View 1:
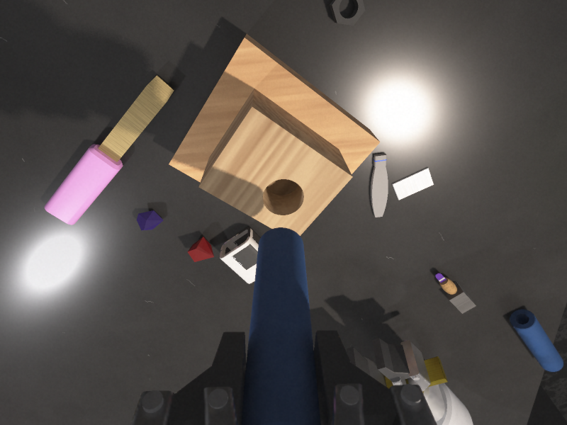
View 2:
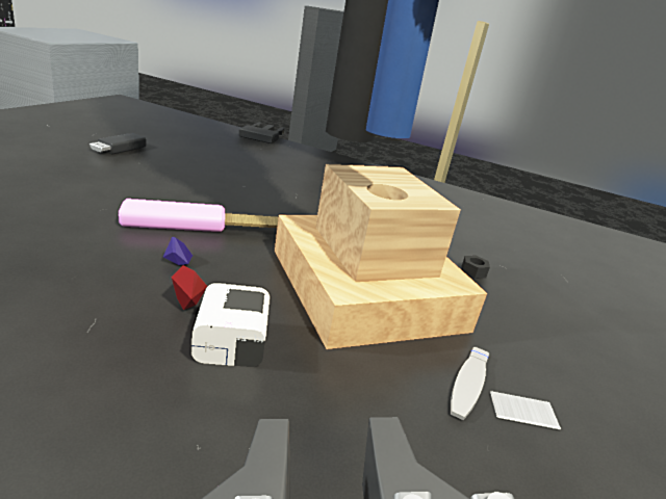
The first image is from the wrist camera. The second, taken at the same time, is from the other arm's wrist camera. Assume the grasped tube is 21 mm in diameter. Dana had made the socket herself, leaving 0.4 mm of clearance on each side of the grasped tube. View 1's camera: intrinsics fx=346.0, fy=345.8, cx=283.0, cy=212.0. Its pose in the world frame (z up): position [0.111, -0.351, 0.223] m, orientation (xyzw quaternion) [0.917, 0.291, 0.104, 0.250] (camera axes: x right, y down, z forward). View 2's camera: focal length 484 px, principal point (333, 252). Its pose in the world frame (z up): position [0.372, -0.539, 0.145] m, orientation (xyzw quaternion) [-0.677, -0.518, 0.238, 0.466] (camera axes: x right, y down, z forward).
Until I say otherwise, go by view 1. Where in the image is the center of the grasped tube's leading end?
(281, 246)
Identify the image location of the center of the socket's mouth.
(283, 197)
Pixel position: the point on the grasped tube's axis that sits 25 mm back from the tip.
(280, 282)
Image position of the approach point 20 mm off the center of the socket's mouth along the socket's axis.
(285, 218)
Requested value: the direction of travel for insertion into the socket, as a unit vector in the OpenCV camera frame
[-0.05, -0.52, 0.85]
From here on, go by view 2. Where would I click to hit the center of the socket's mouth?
(387, 191)
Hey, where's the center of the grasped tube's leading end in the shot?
(388, 133)
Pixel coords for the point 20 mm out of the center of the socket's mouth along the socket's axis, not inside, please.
(396, 153)
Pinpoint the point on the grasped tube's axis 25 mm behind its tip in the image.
(398, 77)
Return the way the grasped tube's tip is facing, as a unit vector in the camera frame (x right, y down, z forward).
[-0.15, 0.90, 0.40]
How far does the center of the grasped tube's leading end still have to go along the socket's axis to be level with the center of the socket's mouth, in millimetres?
30.6 mm
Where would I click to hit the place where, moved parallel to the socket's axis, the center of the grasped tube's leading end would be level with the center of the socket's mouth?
(374, 193)
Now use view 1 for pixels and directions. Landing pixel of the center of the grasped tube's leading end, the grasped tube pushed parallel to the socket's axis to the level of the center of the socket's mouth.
(278, 212)
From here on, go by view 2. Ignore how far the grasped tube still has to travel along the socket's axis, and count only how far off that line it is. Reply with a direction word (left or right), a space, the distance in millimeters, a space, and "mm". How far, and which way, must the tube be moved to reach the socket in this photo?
right 5.9 mm
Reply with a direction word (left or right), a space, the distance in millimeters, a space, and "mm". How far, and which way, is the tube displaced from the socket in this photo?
left 5.9 mm
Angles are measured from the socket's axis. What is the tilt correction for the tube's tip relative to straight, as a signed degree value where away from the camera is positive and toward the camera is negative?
+3.0°
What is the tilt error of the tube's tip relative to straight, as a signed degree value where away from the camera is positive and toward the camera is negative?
-3.0°
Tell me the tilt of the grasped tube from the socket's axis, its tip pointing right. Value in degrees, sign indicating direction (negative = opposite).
+1.2
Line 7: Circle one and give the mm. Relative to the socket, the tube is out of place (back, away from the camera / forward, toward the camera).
Forward, toward the camera, 7.1 mm
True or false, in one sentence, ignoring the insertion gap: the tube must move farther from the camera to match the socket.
True, it must move farther from the camera.
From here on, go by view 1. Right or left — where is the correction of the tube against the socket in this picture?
Right
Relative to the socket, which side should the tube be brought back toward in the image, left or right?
Right
